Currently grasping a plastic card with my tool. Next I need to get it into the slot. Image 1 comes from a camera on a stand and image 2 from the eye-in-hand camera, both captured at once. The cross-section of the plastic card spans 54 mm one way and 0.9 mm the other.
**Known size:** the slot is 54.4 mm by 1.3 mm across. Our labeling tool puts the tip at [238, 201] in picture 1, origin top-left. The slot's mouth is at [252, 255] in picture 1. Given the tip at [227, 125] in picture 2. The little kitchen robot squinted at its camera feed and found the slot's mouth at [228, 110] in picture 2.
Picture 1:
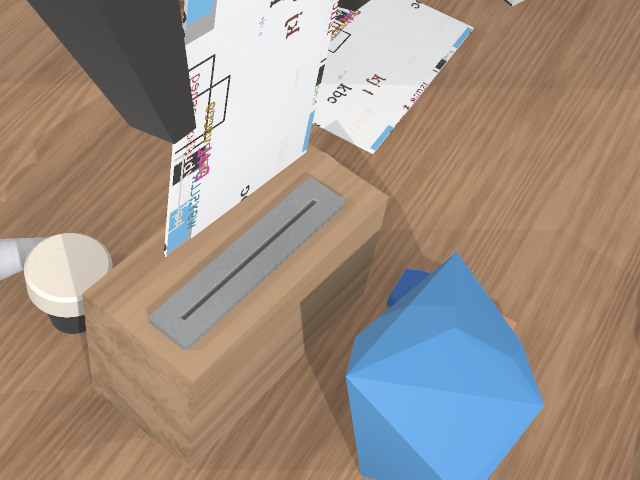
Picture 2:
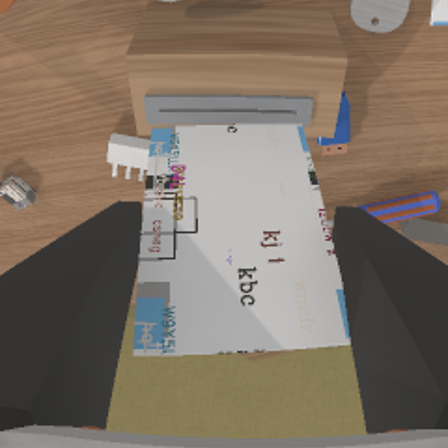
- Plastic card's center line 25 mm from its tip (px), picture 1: [249, 130]
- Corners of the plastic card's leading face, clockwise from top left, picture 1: [167, 252], [300, 153], [302, 155], [170, 254]
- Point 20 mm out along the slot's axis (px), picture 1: [257, 208]
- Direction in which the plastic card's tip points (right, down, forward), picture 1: [-0.16, 0.65, 0.74]
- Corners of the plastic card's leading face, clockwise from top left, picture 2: [155, 126], [298, 123], [298, 125], [155, 128]
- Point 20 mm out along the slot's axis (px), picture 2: [226, 143]
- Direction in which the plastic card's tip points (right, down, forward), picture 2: [-0.07, -0.74, 0.67]
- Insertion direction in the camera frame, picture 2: [0.00, -0.74, 0.68]
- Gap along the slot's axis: 17 mm
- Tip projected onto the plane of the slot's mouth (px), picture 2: [228, 97]
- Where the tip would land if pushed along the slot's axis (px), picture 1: [235, 242]

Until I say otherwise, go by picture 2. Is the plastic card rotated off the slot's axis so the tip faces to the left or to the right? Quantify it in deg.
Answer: 4.3° left

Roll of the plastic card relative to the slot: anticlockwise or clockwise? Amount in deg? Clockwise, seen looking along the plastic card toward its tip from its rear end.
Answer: 0.8° clockwise

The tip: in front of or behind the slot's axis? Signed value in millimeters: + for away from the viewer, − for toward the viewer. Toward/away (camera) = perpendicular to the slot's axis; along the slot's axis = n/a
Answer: -6

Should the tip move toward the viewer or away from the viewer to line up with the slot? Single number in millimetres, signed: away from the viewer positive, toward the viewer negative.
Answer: +6
